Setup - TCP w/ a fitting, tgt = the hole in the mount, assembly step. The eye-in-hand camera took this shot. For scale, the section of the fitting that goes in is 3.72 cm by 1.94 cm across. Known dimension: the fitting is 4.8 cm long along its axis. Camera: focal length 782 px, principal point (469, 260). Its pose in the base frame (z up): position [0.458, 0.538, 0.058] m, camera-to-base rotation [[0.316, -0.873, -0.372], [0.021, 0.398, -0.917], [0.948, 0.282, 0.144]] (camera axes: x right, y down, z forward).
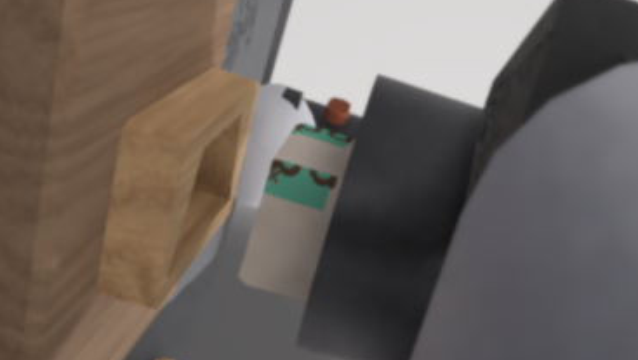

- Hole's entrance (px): (213, 183)
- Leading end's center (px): (273, 188)
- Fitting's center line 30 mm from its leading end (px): (435, 237)
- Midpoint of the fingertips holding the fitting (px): (462, 243)
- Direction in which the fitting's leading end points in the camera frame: [-0.95, -0.28, -0.16]
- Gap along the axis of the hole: 9.7 mm
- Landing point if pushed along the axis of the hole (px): (219, 172)
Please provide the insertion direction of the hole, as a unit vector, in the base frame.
[0.00, 0.00, -1.00]
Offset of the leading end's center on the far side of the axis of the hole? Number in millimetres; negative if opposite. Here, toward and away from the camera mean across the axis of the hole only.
2.3
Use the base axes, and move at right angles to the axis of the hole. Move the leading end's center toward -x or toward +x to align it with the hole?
-x
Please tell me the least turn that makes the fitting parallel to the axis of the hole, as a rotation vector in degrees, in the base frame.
[-1, 0, 0]
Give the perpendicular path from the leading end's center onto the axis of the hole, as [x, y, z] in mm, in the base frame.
[-1.1, 2.9, 0.0]
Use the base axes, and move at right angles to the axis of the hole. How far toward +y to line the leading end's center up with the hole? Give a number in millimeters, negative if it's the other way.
2.9
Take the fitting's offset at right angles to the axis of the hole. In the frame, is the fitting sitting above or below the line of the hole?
Above
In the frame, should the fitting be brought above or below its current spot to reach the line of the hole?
Below
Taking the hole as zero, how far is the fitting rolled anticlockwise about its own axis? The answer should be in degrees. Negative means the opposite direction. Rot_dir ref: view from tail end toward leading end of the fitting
1
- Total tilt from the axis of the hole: 1 degree
